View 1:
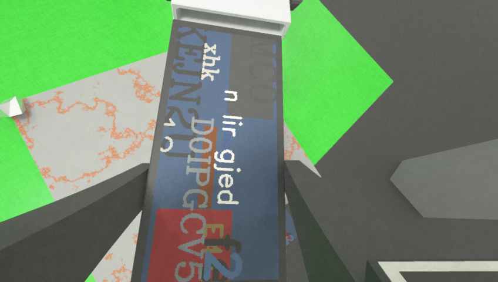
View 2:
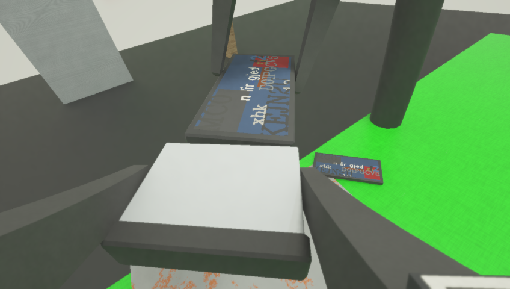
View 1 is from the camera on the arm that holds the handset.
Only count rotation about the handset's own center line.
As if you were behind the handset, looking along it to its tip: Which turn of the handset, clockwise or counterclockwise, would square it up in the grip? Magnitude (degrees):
counterclockwise, 12°
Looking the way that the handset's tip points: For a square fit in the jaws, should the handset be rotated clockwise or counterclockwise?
counterclockwise
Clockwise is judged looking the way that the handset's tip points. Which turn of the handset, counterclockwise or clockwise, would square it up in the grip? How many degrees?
counterclockwise, 12°
